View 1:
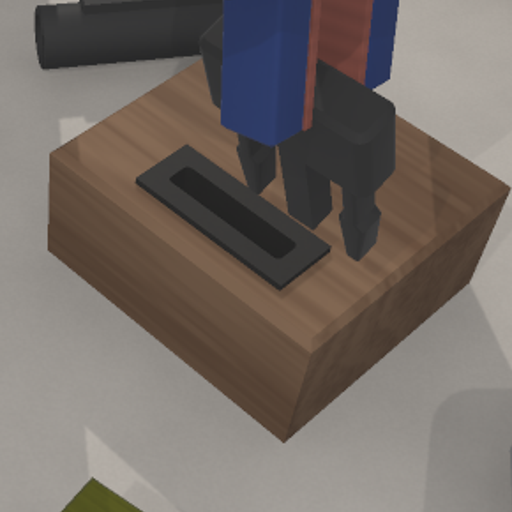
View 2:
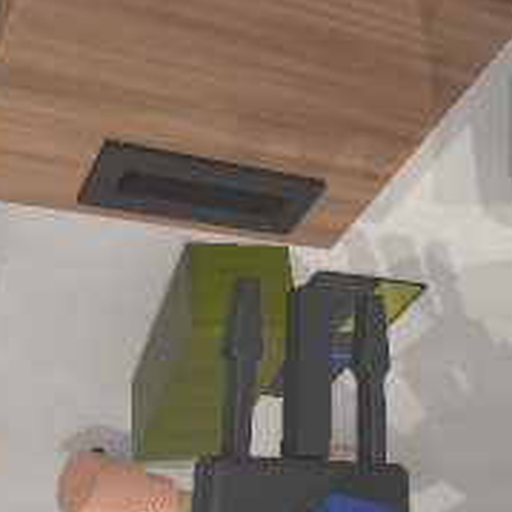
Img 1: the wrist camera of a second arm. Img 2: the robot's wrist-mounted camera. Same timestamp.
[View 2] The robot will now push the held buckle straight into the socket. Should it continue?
Not yet. Tilt the held buckle's rear end 10.7° right and 17.0° towards the camera, pivoting on its leading end. Move the held buckle 13.2 mm left and 8.9 mm towards the camera. Then guide it straight in.

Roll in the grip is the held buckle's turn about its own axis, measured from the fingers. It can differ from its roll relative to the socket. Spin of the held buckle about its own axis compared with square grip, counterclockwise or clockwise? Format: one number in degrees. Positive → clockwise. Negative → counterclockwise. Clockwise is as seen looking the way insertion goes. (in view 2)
-1.0

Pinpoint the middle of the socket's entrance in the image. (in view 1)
(231, 211)

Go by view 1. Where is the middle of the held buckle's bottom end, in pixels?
(310, 213)

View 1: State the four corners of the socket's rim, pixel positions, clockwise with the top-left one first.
(167, 179), (187, 165), (298, 245), (278, 260)

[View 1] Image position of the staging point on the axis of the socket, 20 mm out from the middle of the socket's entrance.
(248, 124)

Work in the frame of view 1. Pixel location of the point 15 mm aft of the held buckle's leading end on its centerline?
(304, 162)

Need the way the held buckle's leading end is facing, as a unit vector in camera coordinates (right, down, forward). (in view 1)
[0.24, 0.41, 0.88]

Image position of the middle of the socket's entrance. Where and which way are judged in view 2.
(204, 195)

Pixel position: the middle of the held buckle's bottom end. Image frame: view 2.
(309, 288)

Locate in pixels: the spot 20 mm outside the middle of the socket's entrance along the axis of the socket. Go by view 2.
(216, 320)

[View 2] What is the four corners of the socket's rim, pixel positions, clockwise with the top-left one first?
(125, 169), (291, 198), (276, 218), (112, 192)

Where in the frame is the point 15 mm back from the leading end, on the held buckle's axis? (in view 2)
(306, 399)

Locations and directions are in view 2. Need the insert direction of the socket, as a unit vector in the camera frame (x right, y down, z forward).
[-0.16, -0.69, 0.70]

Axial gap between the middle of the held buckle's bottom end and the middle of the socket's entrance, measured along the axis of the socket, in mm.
12.7 mm

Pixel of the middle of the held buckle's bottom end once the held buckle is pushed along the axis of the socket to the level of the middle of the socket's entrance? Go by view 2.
(296, 216)

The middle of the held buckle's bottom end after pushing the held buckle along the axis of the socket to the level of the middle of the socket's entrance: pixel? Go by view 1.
(296, 266)

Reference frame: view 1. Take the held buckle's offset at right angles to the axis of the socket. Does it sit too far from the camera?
No.

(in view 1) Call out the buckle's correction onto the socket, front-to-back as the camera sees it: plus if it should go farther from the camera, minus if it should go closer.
+9.5 mm

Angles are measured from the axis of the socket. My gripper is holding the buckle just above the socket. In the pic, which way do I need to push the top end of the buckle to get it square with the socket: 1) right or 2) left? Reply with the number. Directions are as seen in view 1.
1

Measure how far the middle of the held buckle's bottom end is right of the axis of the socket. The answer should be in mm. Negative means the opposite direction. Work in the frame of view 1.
12.8

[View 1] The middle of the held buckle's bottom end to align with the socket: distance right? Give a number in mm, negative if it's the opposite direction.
-12.8
